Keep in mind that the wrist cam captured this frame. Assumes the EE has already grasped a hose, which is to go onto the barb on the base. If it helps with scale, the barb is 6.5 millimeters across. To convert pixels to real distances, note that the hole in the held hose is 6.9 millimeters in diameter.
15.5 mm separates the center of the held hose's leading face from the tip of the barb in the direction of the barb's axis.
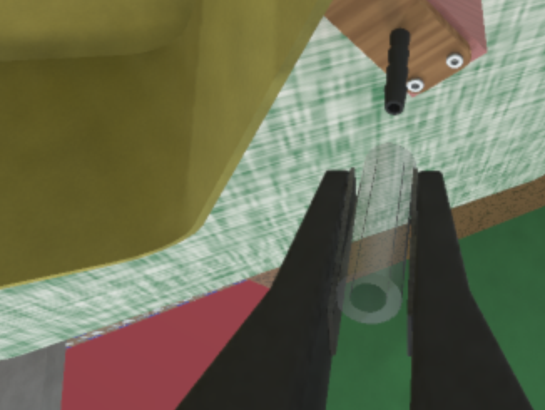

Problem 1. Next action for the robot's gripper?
Tilt the hose's rear end 4° right and 9° to the far side, pivoting on its leading end. Shift the hose 1.9 mm to the near side. Then guide it straight on.

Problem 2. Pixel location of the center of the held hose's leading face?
(390, 164)

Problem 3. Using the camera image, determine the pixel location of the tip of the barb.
(394, 108)

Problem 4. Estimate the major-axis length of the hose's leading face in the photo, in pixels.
51 px

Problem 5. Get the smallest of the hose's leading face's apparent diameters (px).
43 px

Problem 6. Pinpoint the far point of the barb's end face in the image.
(393, 115)

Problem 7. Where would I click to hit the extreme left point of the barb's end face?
(384, 107)

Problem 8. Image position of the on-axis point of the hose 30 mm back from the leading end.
(371, 281)

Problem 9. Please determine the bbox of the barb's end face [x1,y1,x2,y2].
[384, 100, 403, 115]

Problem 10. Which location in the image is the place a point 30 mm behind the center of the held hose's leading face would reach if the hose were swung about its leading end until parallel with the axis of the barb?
(379, 299)

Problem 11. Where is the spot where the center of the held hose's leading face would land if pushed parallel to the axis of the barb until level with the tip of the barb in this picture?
(394, 113)
